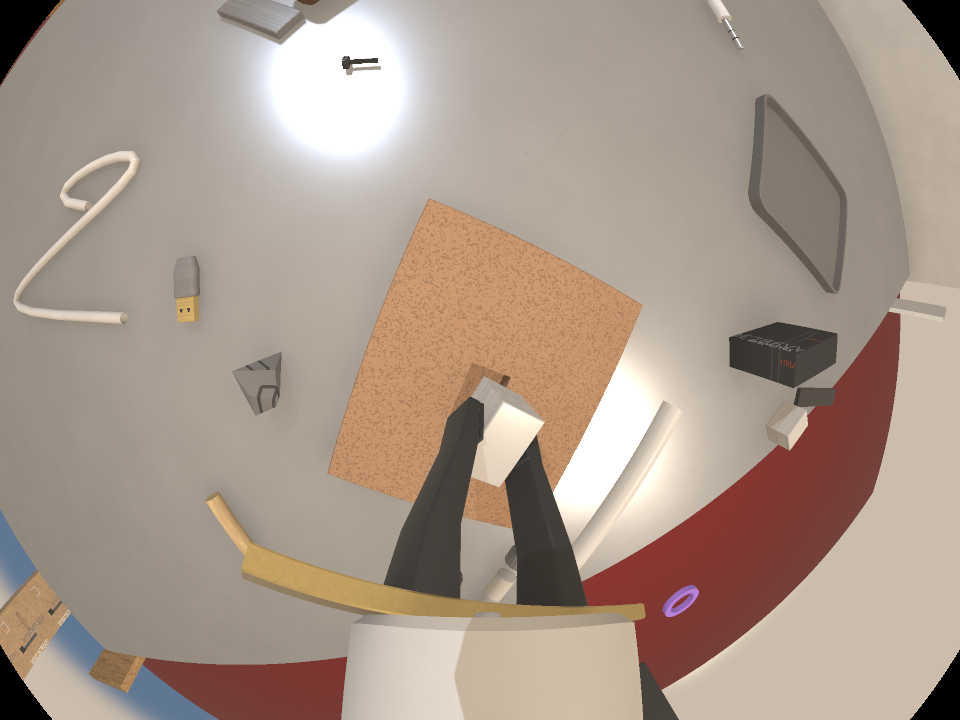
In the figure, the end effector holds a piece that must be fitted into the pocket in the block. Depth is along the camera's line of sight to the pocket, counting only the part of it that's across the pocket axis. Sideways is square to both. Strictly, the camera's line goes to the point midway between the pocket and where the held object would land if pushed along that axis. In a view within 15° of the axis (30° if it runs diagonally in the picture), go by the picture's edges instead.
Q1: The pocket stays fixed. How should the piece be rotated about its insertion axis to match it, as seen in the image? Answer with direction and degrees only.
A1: counterclockwise 8 degrees
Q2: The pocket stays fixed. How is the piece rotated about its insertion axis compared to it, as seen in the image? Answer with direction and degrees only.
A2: clockwise 8 degrees
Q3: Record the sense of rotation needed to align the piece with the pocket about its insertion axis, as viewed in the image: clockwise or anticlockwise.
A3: anticlockwise
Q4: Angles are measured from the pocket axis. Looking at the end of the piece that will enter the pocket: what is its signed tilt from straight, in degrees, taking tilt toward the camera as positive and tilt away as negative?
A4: 7°
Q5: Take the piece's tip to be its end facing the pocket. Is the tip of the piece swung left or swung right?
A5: It's swung left.
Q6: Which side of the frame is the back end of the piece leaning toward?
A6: Right
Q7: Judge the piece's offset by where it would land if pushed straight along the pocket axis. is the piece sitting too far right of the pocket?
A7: no
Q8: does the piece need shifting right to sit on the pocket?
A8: yes
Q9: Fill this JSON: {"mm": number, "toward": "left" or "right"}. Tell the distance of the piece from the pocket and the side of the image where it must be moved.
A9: {"mm": 0.8, "toward": "right"}
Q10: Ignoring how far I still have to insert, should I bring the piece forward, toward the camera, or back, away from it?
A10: I should bring it forward.
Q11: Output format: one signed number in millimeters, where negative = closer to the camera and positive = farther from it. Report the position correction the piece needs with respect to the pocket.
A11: -0.9
